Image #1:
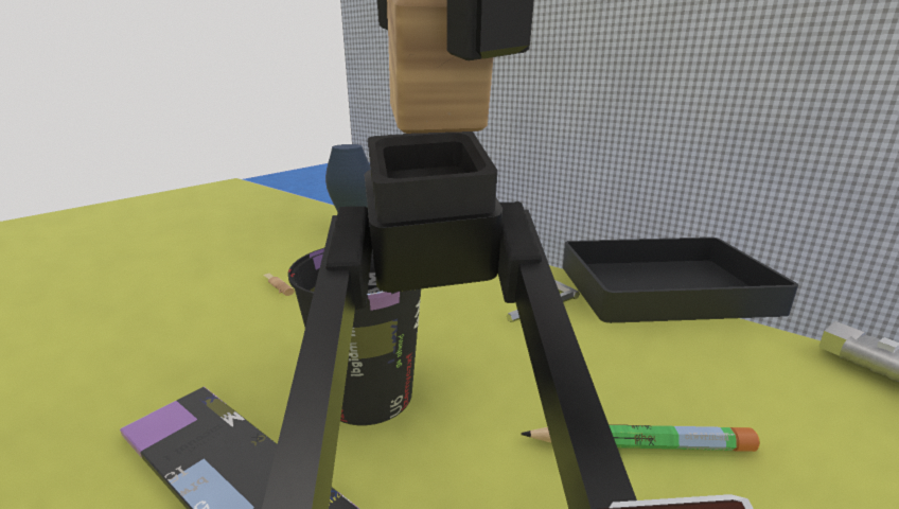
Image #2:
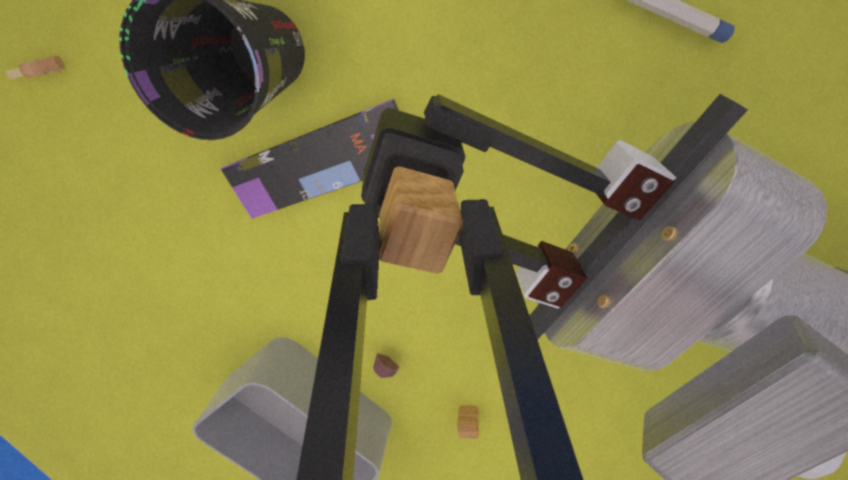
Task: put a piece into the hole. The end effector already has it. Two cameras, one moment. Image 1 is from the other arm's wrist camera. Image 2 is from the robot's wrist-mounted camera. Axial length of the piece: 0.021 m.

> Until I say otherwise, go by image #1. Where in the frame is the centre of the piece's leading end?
(436, 118)
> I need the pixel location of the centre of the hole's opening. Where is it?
(428, 153)
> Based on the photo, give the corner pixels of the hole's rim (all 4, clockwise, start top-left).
(381, 140), (461, 134), (480, 168), (388, 176)
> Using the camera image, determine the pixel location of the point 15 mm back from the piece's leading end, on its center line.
(438, 34)
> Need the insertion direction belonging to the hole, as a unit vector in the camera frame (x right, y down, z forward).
[0.00, 0.82, 0.58]
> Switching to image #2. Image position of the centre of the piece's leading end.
(415, 198)
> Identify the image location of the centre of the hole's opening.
(412, 191)
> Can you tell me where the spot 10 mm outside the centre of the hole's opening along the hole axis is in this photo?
(413, 210)
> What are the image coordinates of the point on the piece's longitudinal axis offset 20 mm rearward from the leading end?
(419, 240)
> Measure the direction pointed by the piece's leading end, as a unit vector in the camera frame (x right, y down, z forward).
[-0.06, -0.56, 0.83]
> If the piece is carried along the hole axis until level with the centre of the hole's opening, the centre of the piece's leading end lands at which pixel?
(414, 186)
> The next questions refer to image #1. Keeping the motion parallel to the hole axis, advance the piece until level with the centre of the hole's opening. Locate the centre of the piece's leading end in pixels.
(437, 152)
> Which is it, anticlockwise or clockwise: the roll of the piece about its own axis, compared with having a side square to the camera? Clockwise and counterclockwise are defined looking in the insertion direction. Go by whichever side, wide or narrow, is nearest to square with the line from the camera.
anticlockwise
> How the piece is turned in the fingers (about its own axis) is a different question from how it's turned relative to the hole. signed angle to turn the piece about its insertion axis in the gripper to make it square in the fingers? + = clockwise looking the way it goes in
-19.4°
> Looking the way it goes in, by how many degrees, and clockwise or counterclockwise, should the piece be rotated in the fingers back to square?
It should be rotated 19.4° counterclockwise back to square.
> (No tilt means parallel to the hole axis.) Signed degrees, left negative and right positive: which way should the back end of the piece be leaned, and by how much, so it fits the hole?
-2.4°
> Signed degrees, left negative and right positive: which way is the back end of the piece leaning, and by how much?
+2.4°
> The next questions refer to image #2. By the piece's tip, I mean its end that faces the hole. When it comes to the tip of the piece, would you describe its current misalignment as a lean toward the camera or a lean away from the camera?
Away
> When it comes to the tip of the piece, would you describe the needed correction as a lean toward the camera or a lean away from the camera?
Toward
